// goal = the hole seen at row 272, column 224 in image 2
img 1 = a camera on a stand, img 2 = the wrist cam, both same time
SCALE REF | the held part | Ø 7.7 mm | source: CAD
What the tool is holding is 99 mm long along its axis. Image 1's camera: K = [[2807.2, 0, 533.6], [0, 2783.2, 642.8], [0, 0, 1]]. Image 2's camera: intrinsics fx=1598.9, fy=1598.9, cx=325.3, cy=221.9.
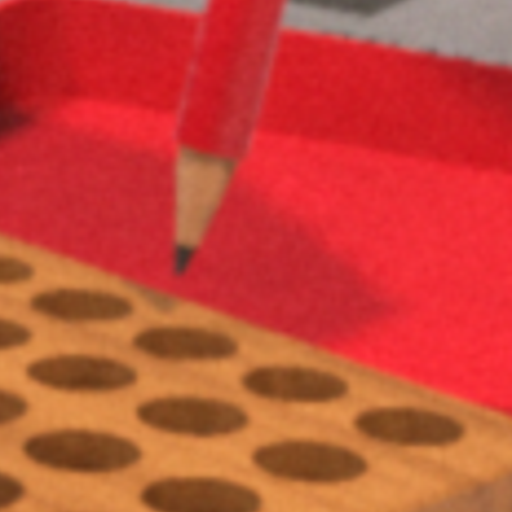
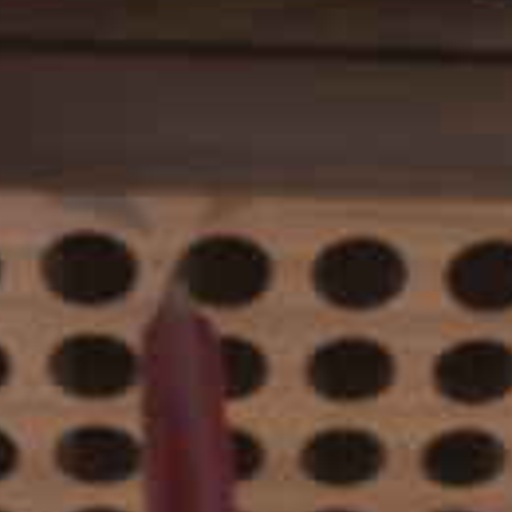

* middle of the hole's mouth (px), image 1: (185, 343)
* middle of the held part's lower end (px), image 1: (178, 275)
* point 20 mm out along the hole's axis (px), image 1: (196, 152)
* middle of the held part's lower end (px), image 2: (174, 272)
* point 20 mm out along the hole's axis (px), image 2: (222, 404)
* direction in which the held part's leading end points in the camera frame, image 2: [-0.12, -0.47, 0.87]
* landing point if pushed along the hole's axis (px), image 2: (176, 241)
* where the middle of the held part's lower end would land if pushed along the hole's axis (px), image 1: (175, 322)
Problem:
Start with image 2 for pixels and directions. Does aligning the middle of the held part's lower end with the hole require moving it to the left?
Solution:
no
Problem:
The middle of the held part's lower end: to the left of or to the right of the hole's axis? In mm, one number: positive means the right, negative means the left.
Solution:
-5
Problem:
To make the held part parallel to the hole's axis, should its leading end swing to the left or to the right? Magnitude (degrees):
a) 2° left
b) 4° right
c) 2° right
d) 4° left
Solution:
b
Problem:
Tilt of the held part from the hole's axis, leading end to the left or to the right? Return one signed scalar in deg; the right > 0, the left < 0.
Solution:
-4
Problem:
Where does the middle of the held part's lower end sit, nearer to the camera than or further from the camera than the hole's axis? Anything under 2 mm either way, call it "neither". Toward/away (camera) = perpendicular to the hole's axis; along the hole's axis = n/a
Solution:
nearer
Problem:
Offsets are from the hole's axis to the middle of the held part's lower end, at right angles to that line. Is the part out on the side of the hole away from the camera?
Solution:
No
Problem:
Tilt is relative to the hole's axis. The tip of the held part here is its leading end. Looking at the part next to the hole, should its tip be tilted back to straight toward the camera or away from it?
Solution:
Its tip should be tilted back toward the camera.
